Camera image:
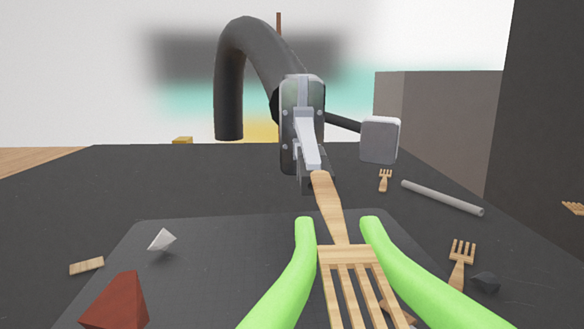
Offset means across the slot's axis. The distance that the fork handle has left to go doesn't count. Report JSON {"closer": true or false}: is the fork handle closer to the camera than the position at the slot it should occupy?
{"closer": true}

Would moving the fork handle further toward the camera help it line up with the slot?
No

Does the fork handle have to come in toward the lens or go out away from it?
out
